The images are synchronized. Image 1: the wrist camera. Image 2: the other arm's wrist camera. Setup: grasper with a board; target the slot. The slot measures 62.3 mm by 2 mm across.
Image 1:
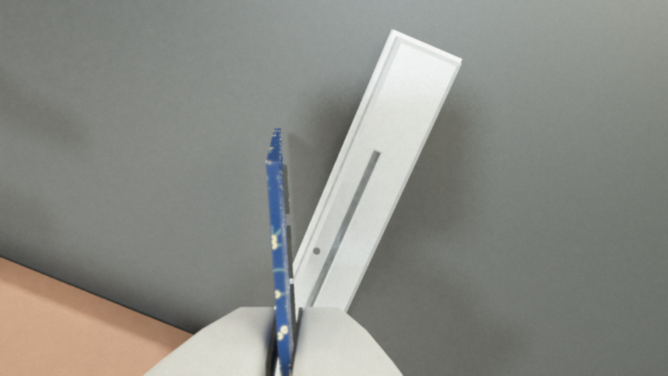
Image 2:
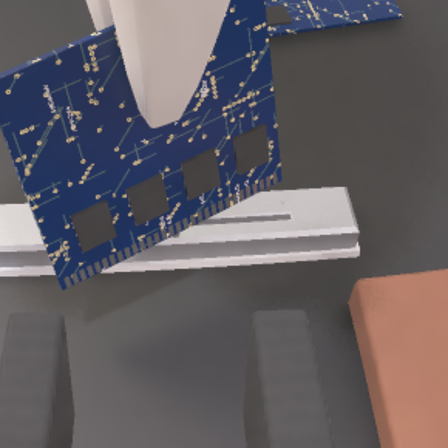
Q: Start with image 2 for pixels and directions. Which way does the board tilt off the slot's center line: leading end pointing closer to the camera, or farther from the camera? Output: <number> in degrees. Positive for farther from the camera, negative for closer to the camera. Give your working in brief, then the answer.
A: Leading end at x=174, y=233
30 mm back along its center line: x=155, y=142
If it were straight, that would be at x=175, y=143
The difference has a component of 2.9 px farther from the camera
At about 3.1 px/mm, that's 2.9 / 3.1 = 0.9 mm
Its tail end leans asin(0.9 / 30) = 2° that way, so its leading end points closer to the camera
So: -2

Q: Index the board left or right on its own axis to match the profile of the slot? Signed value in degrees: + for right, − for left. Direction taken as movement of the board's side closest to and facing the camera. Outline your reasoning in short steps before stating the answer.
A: Across its leading end, its midline runs from x=65, y=287 to x=276, y=181
Matched to the slot, that would run from x=56, y=250 to x=295, y=214
So it's rolled about 24° right
So: -24

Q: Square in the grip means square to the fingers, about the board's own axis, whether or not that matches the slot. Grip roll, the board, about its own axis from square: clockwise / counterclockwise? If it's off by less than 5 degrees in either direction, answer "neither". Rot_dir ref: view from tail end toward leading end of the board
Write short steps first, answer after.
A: Across its leading end, its midline runs from x=65, y=287 to x=276, y=181
Square in the fingers, that would run from x=63, y=283 to x=279, y=184
So it's rolled about 3° counterclockwise
So: neither

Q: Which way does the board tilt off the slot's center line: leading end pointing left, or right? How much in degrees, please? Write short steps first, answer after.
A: Leading end at x=174, y=233
30 mm back along its center line: x=155, y=142
If it were straight, that would be at x=175, y=143
The difference has a component of 20.0 px left
At about 4.54 px/mm, that's 20.0 / 4.54 = 4.4 mm
Its tail end leans asin(4.4 / 30) = 8° that way, so its leading end points right
So: Right, 8 degrees

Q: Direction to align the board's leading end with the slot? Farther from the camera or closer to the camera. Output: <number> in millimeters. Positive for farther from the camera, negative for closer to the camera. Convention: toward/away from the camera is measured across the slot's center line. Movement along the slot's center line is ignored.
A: 12.7

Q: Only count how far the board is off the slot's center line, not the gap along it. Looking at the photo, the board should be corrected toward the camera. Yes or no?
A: No
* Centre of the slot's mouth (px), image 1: x=331, y=256
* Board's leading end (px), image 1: x=285, y=252
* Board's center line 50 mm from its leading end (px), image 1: x=285, y=341
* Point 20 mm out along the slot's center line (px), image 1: x=330, y=291
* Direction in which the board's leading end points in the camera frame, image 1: [-0.09, -0.16, 0.98]
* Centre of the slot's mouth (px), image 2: x=174, y=222
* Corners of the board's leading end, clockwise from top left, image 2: x=64, y=284, x=275, y=179, x=278, y=182, x=66, y=289
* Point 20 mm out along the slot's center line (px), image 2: x=174, y=168
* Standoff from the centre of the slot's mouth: 10.4 mm
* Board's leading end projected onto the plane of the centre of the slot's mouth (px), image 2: x=174, y=259
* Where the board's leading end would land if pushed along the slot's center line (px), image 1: x=288, y=237

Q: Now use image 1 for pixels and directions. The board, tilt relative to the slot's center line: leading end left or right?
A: Left
